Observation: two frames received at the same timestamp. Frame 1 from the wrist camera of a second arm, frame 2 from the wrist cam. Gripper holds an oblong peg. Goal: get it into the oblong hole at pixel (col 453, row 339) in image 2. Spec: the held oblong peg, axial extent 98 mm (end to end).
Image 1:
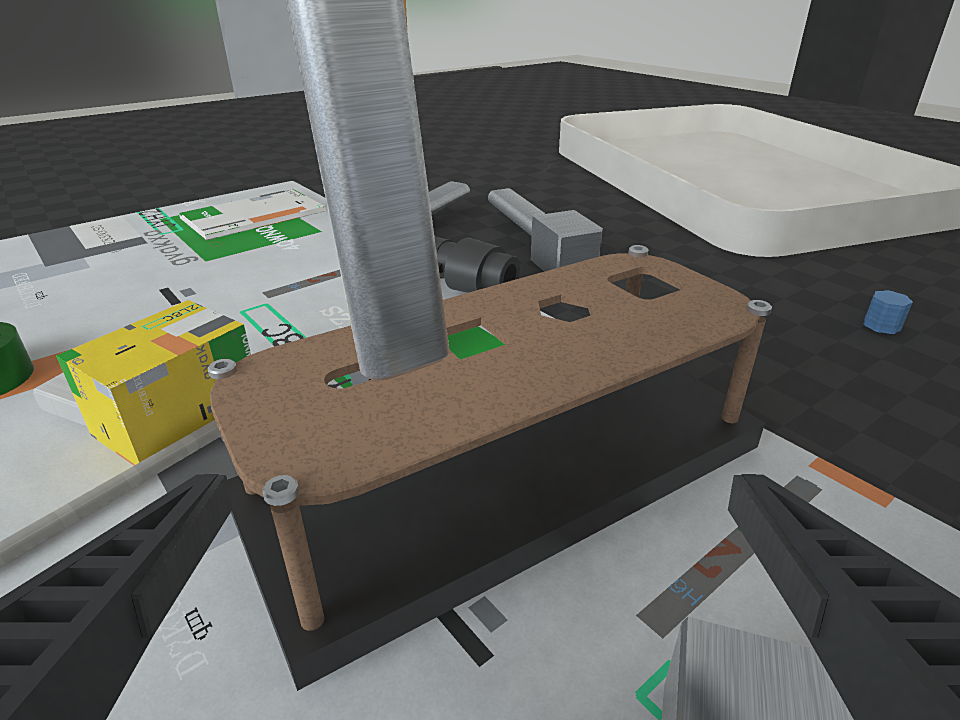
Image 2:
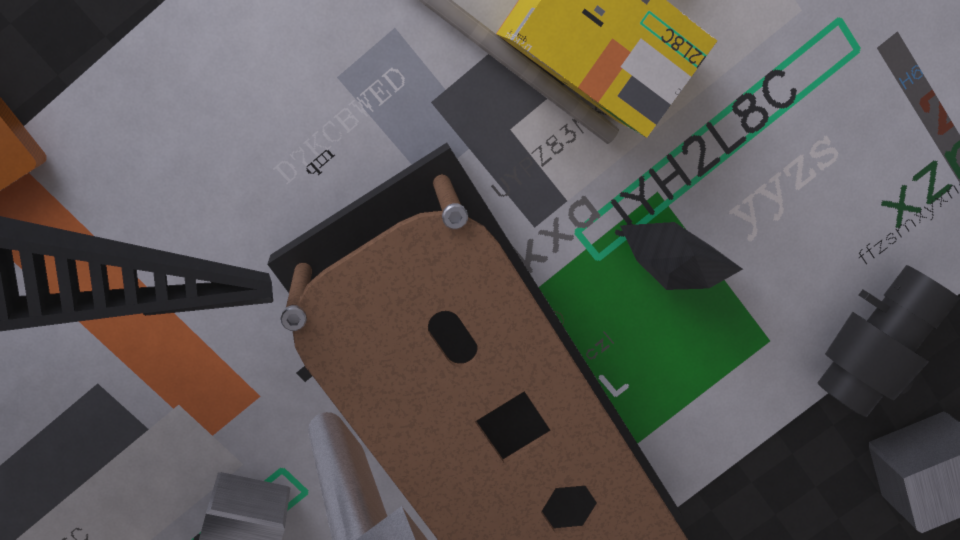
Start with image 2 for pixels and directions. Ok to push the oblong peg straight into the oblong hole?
No. Swing the oblong peg's tail end 8.4° to the left and 5.1° away from the viewer, pivoting on its leading end. Shift the oblong peg 30.9 mm to the right and 14.1 mm toward the viewer. Then guide it straight in.
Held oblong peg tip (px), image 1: (406, 365)
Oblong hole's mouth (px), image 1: (359, 372)
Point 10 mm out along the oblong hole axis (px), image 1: (355, 336)
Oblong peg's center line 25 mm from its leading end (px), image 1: (383, 226)
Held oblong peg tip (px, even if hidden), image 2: (336, 440)
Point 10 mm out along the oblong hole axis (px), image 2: (457, 354)
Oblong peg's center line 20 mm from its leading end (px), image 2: (346, 475)
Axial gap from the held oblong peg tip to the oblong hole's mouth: 21.6 mm
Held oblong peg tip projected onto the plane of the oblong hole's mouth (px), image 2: (338, 400)
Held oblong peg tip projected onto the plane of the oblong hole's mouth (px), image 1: (414, 456)
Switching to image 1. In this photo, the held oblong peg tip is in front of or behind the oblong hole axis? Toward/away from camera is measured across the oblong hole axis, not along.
In front
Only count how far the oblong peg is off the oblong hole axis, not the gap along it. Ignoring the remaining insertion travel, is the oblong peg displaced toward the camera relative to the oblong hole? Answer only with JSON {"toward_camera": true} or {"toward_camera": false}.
{"toward_camera": true}
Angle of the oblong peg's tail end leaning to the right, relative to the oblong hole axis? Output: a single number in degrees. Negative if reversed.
-3.8
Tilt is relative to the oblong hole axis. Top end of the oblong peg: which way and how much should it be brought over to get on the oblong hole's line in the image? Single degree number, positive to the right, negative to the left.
3.8°
